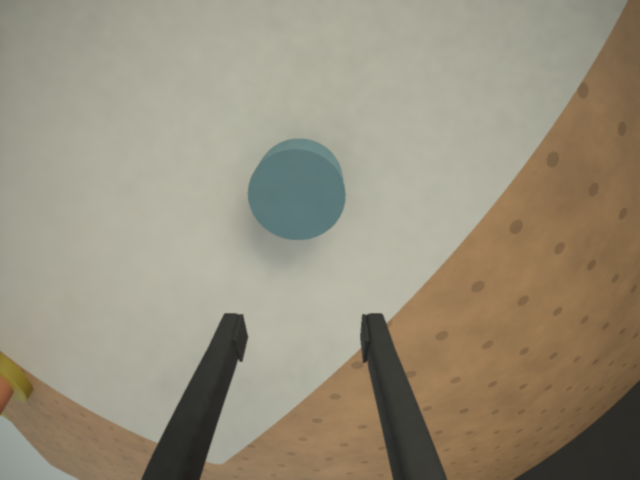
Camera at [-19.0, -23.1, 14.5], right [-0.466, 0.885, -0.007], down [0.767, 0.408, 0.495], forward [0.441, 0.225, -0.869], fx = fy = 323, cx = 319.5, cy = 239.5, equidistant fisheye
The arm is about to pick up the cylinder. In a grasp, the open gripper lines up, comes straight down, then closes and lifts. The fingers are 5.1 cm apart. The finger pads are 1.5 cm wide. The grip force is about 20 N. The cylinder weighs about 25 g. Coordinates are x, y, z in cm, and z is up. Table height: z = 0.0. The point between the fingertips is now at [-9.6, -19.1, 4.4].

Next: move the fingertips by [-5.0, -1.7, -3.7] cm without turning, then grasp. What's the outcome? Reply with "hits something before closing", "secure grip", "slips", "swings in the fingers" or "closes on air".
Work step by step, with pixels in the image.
Open fingertips: [265, 184] and [377, 183]
Their height above the table: 0.7 cm
Way in: a finger hits the cylinder at [260, 211].
Answer: hits something before closing

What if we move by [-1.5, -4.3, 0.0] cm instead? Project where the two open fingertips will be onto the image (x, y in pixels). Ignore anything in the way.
[164, 262] and [285, 263]

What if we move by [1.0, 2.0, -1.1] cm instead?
[280, 336] and [381, 335]
